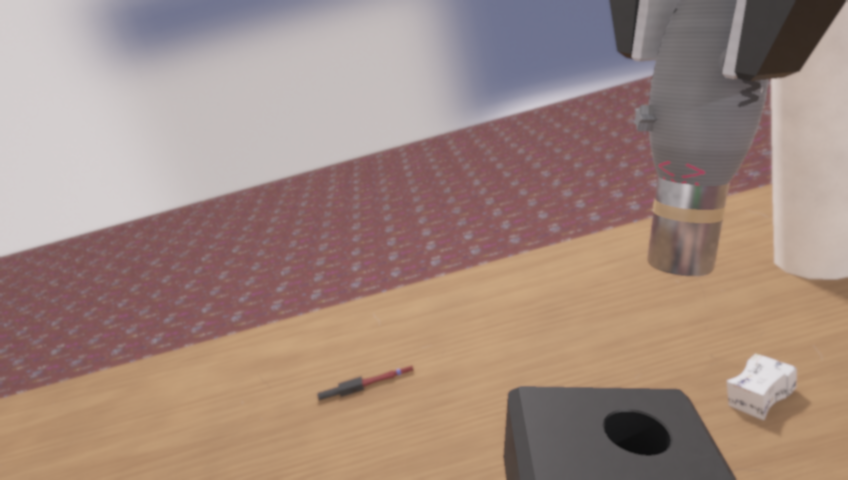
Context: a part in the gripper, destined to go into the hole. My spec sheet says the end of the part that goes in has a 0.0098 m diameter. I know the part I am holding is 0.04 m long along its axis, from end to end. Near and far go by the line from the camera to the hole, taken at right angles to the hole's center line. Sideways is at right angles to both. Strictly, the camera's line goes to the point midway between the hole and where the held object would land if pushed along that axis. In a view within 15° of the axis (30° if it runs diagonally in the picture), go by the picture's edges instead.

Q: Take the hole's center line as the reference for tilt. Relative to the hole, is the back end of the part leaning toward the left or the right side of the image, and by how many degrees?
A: Toward the left side, 2 degrees

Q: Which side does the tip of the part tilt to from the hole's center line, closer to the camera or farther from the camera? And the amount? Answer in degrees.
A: closer, 6°

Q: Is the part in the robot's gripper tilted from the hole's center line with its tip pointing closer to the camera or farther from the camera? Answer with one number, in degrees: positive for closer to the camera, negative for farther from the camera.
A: 6

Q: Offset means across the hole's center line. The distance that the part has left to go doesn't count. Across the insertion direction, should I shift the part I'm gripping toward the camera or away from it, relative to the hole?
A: I should shift it toward the camera.

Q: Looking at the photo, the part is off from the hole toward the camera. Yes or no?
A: No

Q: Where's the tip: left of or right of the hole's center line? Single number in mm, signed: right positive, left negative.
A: 1.5
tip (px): (679,265)
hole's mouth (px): (637,431)
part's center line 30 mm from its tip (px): (710,65)
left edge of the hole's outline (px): (604,421)
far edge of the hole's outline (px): (641,411)
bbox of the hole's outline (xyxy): [604, 410, 671, 454]
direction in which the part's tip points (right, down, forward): [-0.01, 0.95, 0.31]

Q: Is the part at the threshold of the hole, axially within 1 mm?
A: no
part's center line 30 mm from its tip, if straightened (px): (718,67)
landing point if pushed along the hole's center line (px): (654,394)
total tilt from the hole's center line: 6°
